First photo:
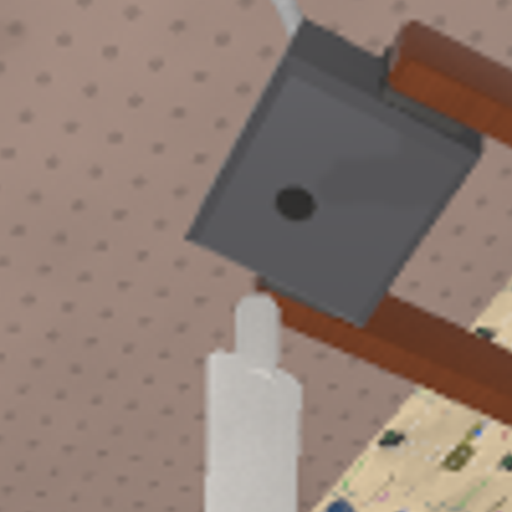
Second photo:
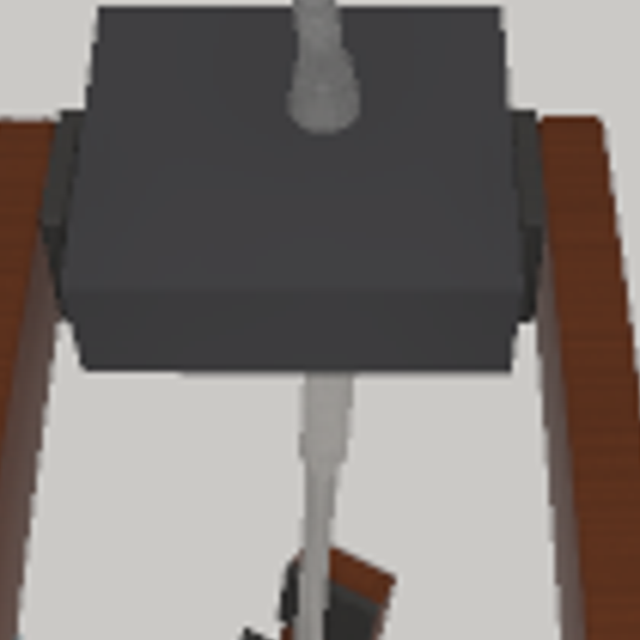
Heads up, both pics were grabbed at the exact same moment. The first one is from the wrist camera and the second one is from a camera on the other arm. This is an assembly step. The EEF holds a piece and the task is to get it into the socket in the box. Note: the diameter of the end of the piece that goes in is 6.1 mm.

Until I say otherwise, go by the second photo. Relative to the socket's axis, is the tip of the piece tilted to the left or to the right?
right

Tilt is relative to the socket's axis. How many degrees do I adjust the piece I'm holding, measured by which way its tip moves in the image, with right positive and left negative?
-4°

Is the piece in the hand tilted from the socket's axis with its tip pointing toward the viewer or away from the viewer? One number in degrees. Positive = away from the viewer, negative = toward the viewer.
10

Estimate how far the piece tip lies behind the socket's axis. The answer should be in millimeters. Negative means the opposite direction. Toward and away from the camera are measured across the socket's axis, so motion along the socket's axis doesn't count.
0
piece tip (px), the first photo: [257, 309]
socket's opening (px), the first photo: [295, 204]
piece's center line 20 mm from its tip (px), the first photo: [254, 398]
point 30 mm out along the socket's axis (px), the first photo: [256, 310]
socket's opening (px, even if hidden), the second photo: [327, 207]
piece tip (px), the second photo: [330, 360]
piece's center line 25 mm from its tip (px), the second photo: [320, 488]
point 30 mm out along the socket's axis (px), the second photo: [331, 360]
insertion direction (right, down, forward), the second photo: [0.00, -0.59, -0.81]
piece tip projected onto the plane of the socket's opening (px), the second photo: [326, 207]
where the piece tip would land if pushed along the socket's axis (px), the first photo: [295, 204]
